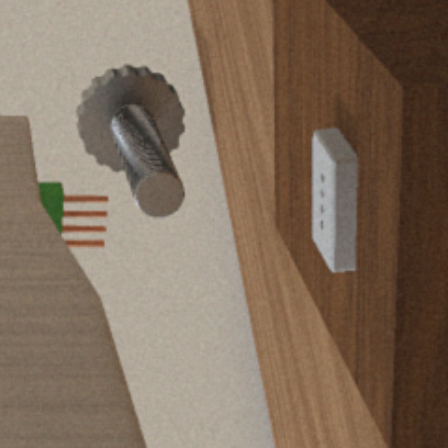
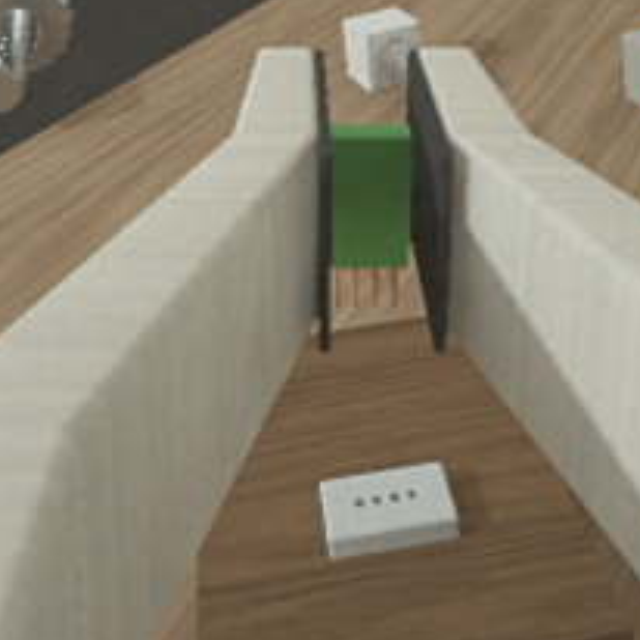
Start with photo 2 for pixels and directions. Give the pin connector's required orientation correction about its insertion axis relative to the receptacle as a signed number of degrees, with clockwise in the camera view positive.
-5°
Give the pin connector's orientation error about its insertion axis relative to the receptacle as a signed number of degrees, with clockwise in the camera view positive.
5°
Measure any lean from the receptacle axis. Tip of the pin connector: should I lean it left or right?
Right.
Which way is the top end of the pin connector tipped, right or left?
It's tipped right.
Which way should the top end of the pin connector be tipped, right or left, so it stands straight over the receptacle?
It should be tipped left.
